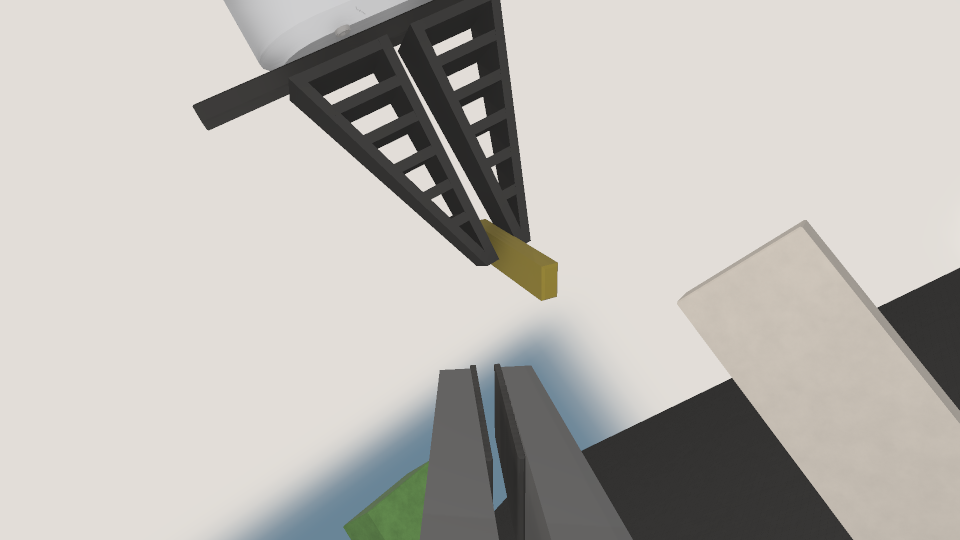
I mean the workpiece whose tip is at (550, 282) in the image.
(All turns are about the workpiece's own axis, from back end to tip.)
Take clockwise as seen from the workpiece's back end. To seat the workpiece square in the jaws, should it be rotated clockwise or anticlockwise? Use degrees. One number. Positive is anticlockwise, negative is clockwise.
-18
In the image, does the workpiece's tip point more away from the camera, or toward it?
Toward
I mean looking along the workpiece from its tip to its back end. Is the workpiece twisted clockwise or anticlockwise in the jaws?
Clockwise
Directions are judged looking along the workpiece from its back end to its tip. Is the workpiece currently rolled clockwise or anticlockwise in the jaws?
Anticlockwise
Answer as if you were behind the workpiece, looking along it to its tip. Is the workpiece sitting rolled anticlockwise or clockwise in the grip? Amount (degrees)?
18 deg anticlockwise
